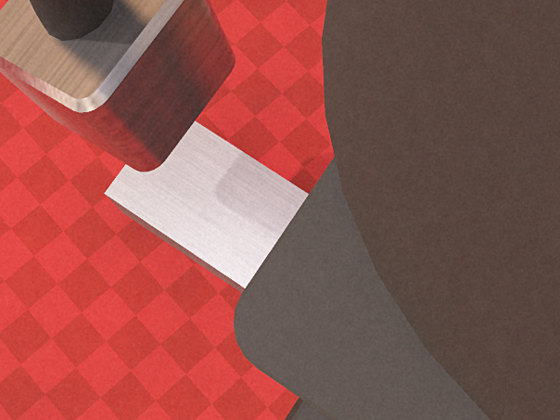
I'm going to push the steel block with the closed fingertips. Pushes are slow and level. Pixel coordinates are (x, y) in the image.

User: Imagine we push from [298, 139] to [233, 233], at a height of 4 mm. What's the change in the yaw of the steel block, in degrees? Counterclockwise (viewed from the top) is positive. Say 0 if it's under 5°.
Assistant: -36
